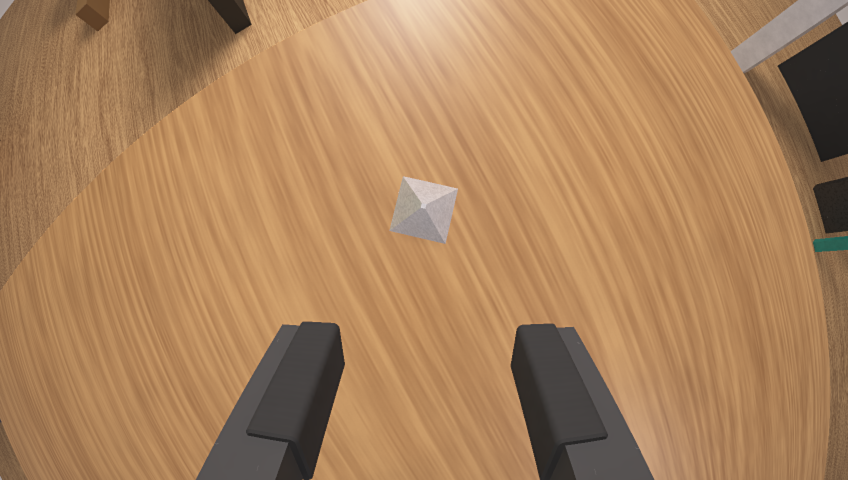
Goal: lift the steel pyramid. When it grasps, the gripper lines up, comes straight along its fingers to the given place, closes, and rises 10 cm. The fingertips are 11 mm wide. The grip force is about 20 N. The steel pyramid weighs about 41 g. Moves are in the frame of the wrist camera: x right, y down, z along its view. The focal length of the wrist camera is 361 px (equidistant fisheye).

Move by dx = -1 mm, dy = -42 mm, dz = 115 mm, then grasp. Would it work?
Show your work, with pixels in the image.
Open fingertips: (386, 212) and (462, 212)
Their height above the table: 9 mm
Way in: clear.
The fingers overlap it by 3 mm from their tips.
They meet a corner or a slope.
That's too steep for friction to hold.
Answer: No
